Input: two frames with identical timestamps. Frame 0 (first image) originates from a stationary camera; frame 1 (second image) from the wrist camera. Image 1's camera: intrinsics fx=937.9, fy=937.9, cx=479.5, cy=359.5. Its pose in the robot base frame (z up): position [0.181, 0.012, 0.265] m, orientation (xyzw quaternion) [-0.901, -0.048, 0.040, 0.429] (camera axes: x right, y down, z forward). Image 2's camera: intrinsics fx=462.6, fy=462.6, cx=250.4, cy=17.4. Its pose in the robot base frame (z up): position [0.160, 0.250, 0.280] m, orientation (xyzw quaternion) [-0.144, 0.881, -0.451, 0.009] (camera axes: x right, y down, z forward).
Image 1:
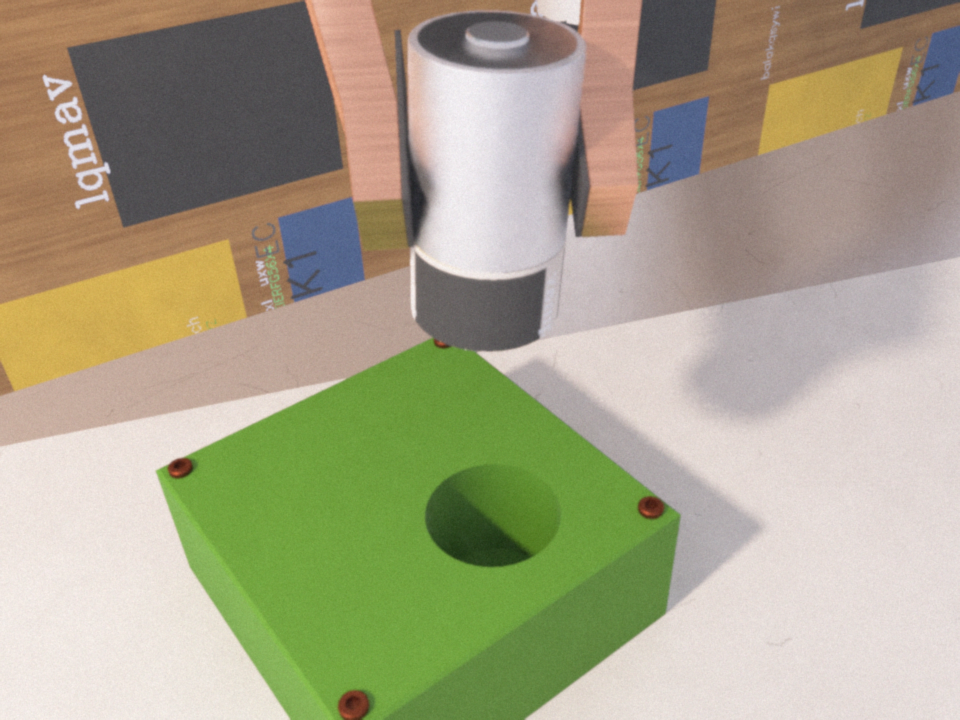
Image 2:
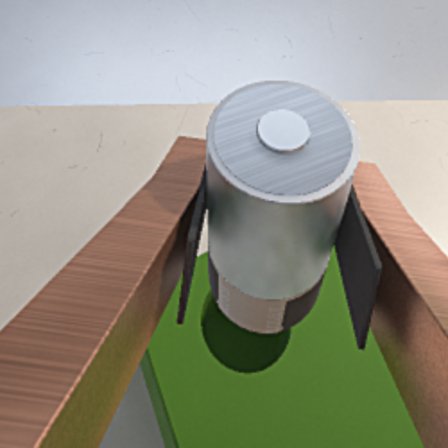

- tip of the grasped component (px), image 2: [264, 269]
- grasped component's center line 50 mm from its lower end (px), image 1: [494, 95]
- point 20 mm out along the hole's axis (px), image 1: [490, 457]
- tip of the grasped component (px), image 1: [484, 308]
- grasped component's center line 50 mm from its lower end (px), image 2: [278, 164]
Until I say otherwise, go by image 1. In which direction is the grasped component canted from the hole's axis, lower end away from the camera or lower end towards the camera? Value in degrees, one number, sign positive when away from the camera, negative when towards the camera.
-0.3
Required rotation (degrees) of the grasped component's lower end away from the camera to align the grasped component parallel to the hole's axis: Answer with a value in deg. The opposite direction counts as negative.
0.3
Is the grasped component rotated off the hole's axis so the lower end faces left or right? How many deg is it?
left, 3.8°
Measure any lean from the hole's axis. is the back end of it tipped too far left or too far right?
right
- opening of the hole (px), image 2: [246, 318]
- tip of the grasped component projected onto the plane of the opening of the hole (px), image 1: [491, 487]
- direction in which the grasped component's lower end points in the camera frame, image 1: [-0.04, 0.78, 0.62]
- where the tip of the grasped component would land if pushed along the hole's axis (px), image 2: [243, 344]
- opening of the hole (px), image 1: [492, 512]
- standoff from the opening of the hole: 5.85 cm
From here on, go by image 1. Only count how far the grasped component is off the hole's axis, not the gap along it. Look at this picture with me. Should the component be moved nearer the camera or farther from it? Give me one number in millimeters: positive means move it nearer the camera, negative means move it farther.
+8.9 mm
